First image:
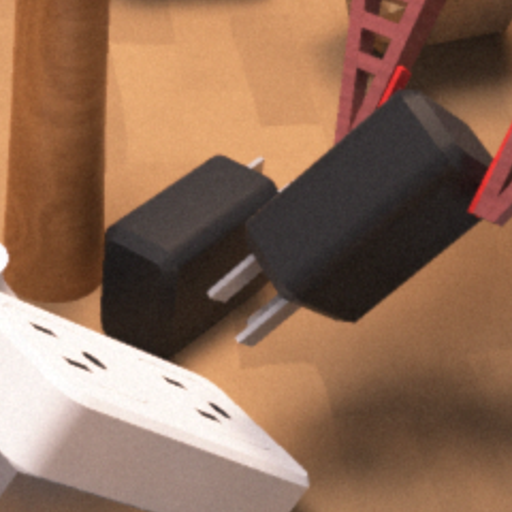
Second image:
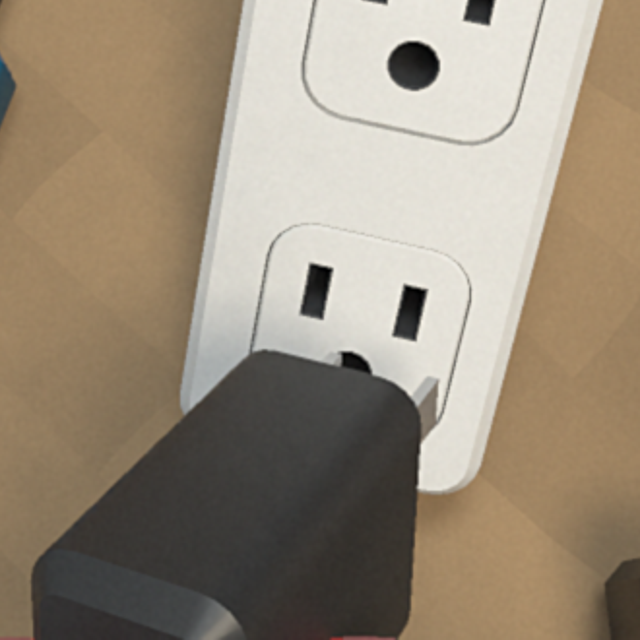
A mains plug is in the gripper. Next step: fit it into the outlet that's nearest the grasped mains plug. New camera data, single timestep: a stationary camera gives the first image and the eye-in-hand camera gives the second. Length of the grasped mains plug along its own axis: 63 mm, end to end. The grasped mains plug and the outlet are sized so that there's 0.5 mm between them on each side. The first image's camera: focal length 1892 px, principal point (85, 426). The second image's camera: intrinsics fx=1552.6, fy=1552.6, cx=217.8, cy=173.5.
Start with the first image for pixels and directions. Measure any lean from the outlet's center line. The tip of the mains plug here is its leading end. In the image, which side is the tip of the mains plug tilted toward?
Left
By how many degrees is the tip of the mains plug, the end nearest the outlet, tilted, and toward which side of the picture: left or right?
13.6° to the left
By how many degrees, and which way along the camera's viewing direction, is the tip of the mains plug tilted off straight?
8.0° away from the camera
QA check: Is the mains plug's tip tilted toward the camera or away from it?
The tip is tilted 8.0° away from the camera.
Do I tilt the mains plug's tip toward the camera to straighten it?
Yes.
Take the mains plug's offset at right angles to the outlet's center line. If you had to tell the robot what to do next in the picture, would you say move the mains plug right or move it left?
I'd say move it right.
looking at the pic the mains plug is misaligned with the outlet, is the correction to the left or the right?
to the right
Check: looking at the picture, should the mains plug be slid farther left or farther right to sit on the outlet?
Farther right
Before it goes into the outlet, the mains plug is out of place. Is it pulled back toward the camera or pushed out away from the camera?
Pushed out
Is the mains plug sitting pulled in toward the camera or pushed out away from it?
Pushed out away from the camera, 4.2 mm.
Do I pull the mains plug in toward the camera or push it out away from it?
Pull it in toward the camera, 4.2 mm.
